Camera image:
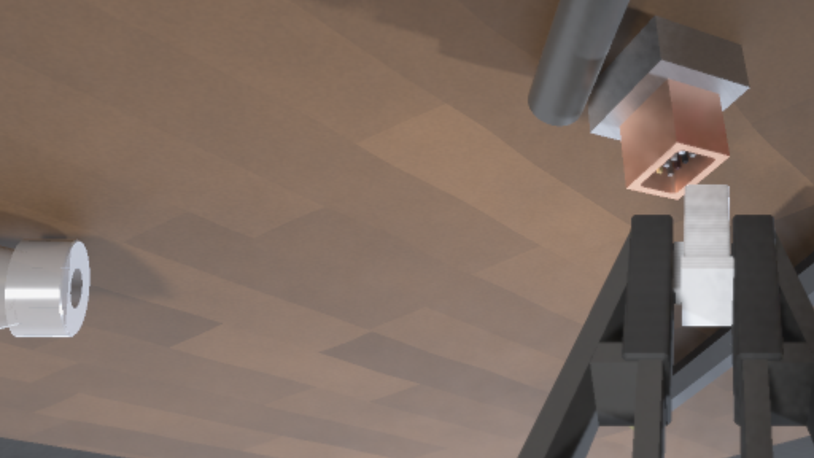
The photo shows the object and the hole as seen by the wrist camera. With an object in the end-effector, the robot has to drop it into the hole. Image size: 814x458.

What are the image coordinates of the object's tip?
(706, 209)
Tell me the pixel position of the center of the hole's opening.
(677, 172)
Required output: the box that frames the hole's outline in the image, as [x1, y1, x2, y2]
[638, 149, 717, 194]
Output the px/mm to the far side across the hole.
3.4
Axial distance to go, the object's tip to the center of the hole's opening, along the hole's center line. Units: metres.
0.005 m
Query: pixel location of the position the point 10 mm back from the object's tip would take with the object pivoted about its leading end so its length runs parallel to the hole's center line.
(716, 269)
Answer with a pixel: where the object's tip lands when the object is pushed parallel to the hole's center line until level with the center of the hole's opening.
(702, 179)
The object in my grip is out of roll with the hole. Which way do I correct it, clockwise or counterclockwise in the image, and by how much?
Clockwise, by 34°.
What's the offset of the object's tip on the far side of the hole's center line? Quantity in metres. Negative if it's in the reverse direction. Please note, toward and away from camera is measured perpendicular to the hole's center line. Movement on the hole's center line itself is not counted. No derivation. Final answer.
0.003
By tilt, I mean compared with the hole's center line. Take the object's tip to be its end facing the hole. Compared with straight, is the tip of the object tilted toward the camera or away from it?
The tip is tilted 17° away from the camera.
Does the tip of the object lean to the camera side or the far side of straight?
It leans to the far side, by 17°.
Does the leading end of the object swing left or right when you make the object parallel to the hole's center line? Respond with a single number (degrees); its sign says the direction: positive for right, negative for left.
-6
